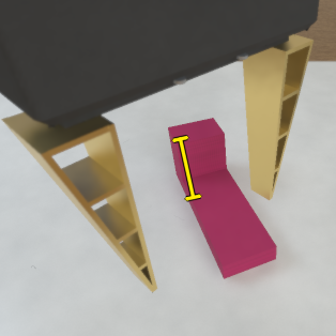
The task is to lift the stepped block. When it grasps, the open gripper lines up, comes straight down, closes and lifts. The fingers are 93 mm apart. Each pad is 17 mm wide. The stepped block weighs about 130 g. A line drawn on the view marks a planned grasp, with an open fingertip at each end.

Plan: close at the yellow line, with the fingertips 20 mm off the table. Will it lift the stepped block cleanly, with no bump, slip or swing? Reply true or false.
true
